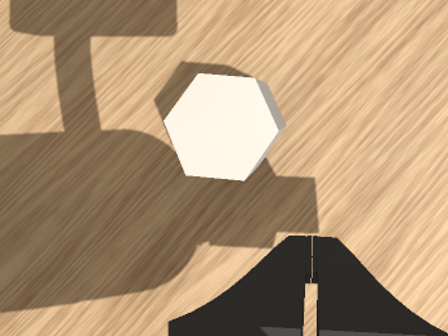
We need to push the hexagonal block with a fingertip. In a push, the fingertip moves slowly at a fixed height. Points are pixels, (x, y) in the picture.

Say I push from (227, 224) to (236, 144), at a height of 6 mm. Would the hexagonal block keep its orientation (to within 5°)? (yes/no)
yes
